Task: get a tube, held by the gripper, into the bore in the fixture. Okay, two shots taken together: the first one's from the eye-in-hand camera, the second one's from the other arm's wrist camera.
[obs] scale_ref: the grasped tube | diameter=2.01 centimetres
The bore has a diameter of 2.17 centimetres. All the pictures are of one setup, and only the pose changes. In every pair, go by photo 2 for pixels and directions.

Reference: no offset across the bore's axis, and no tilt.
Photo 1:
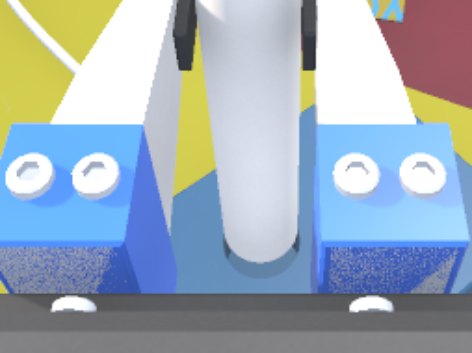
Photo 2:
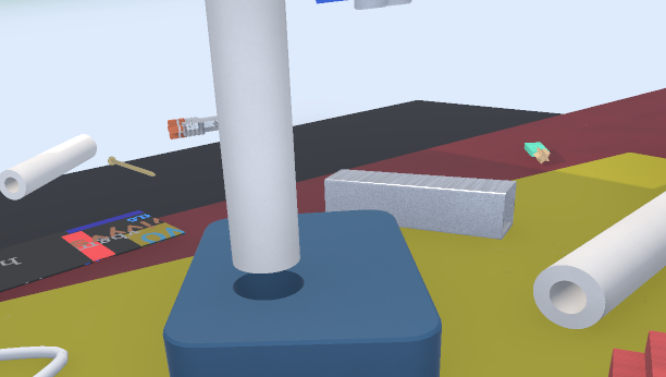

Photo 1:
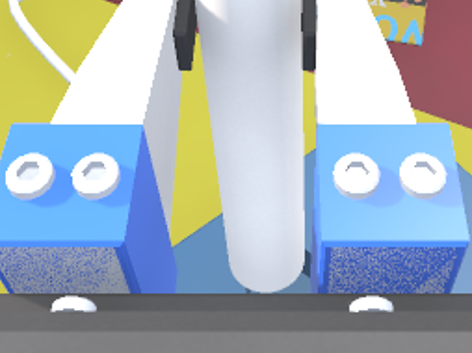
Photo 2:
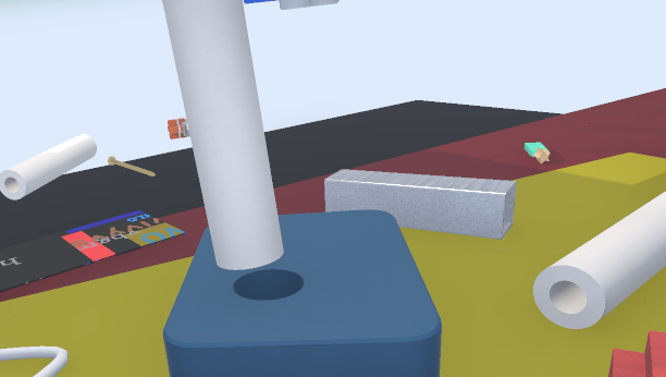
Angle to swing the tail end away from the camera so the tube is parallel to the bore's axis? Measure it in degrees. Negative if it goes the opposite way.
-3.1
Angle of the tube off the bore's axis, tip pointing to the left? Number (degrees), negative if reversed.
-4.9
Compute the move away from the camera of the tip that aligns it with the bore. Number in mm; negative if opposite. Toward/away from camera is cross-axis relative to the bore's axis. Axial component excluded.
1.9
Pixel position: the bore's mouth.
(268, 284)
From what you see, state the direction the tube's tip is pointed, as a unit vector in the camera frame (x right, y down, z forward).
[0.19, 0.92, 0.33]
